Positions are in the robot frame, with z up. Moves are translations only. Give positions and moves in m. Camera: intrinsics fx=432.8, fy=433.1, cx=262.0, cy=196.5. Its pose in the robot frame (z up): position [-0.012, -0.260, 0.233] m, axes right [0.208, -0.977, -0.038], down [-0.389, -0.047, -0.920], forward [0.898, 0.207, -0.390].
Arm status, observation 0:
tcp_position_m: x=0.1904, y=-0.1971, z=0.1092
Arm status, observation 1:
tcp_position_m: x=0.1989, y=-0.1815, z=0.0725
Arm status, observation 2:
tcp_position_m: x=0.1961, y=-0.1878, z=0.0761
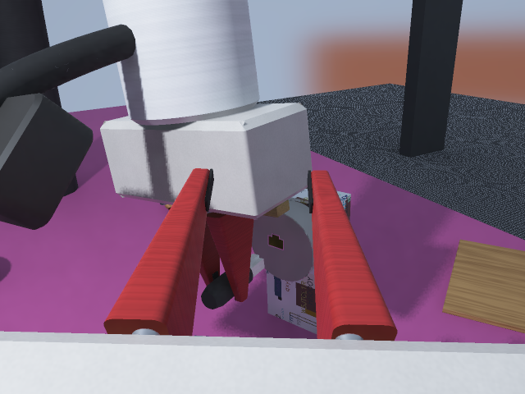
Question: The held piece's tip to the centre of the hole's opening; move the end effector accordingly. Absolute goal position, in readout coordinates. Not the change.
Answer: x=0.2176, y=-0.1965, z=0.0791

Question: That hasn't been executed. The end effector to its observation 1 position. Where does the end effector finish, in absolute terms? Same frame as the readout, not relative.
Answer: x=0.1989, y=-0.1815, z=0.0725
